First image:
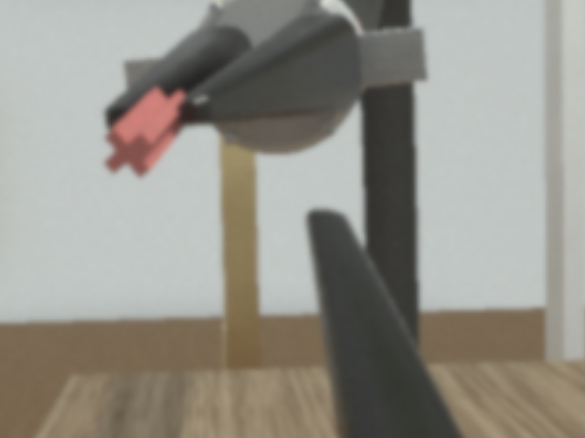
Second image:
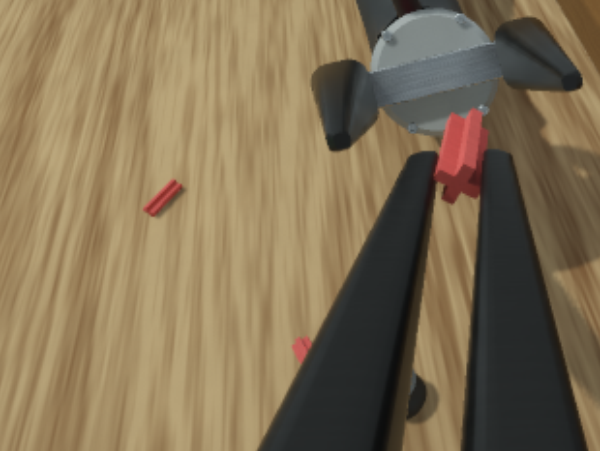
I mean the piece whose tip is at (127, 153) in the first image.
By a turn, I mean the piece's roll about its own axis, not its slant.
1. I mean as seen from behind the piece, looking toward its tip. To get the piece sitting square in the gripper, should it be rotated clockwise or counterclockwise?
Counterclockwise
